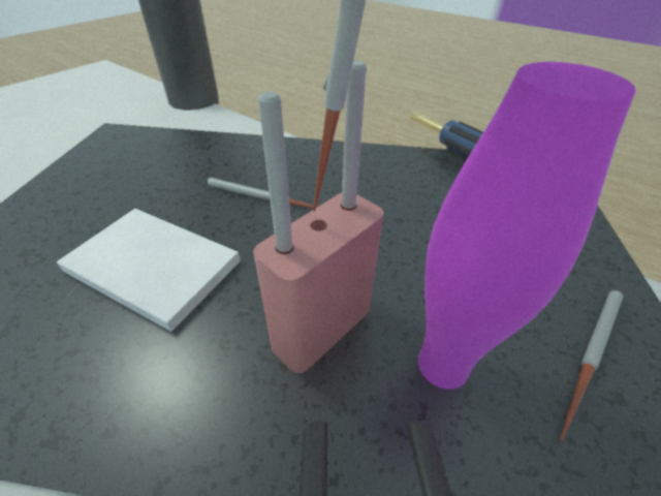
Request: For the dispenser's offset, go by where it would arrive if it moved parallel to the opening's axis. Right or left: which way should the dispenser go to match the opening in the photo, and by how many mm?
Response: Right, 2 mm

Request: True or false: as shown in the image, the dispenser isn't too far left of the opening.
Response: False

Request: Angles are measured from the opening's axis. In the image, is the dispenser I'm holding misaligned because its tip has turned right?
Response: No

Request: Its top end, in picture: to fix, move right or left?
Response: left

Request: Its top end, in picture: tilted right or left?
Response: right

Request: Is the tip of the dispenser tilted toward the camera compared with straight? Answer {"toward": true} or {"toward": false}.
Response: {"toward": false}
